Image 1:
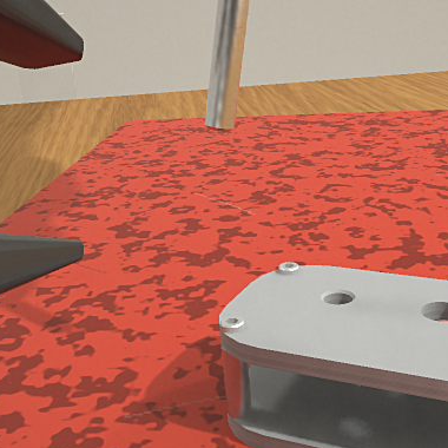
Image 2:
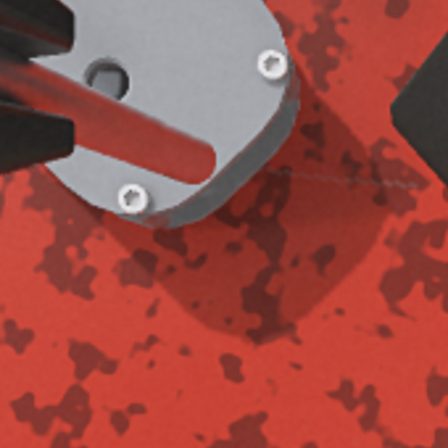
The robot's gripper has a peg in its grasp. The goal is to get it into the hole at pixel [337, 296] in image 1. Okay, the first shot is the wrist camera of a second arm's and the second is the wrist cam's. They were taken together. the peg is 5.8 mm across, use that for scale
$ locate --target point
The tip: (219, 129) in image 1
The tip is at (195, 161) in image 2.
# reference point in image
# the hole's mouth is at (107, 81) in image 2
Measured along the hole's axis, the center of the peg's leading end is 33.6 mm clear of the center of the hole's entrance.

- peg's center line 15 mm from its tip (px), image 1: (228, 49)
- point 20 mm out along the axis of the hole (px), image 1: (336, 203)
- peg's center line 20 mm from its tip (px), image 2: (128, 134)
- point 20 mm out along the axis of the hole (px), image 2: (74, 52)
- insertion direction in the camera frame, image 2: [-0.06, 0.00, 1.00]
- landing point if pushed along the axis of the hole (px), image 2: (230, 193)
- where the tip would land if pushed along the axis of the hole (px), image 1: (232, 285)
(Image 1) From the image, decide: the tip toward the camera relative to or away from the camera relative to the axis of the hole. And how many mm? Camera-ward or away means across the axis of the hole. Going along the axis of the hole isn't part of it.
8.6 mm away
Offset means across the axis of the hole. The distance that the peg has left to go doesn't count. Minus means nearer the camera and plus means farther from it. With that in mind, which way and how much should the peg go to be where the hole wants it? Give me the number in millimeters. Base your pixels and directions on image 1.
-8.6 mm
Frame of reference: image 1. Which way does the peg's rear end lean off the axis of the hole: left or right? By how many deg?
11° right
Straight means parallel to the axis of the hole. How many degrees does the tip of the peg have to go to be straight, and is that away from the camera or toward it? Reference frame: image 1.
4°, away from the camera
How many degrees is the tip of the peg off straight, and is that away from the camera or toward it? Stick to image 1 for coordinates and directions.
4°, toward the camera
